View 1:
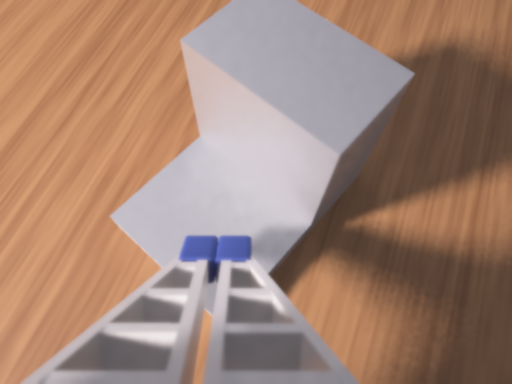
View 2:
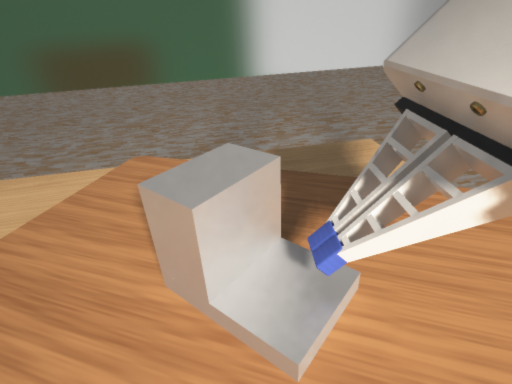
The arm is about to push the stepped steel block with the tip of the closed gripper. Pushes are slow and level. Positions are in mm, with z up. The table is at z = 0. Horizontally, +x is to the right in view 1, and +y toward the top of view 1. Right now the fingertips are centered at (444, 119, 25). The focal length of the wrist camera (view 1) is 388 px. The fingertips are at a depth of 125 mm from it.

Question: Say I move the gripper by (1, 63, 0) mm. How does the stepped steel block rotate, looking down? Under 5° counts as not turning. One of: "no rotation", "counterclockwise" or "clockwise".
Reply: clockwise
